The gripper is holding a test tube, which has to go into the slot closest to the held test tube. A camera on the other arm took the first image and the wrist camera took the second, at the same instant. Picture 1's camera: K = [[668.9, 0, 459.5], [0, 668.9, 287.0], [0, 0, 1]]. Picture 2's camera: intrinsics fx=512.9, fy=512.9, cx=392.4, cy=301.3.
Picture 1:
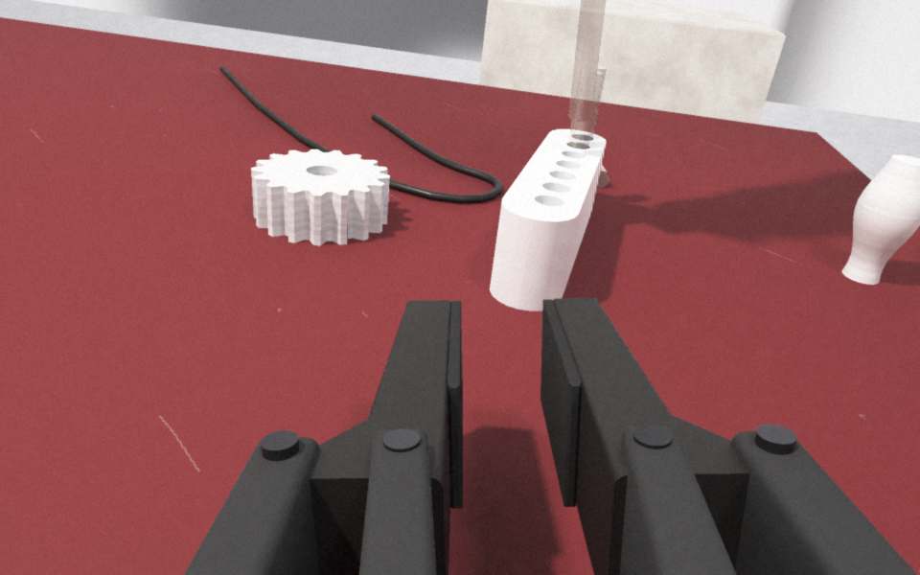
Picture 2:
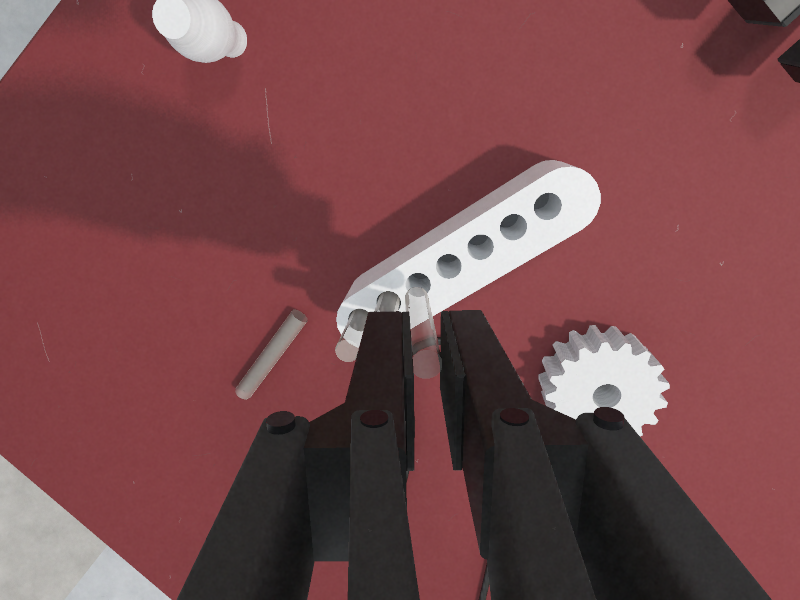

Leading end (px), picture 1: (579,118)
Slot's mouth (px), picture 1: (573,154)
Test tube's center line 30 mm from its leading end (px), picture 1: (589,35)
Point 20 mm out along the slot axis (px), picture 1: (583,102)
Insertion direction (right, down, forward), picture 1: [-0.10, 0.87, 0.48]
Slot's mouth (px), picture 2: (418,284)
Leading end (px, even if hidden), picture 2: (416,297)
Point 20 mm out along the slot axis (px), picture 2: (415,302)
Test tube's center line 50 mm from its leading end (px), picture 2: (425,359)
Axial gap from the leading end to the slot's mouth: 14.0 mm
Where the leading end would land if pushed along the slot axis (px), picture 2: (418,285)
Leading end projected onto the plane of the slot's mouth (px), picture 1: (573,154)

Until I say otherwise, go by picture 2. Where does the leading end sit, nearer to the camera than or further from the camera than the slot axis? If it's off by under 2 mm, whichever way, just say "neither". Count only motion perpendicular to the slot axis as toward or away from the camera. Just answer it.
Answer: neither

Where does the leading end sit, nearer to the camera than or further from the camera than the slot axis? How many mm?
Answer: Further, 0.1 mm

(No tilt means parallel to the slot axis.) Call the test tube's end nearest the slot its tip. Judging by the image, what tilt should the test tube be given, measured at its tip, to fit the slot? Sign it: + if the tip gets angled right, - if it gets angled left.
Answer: 6°

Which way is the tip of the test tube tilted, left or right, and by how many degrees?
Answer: Left, 6 degrees

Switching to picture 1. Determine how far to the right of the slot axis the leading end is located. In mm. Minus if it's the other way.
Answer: -0.1
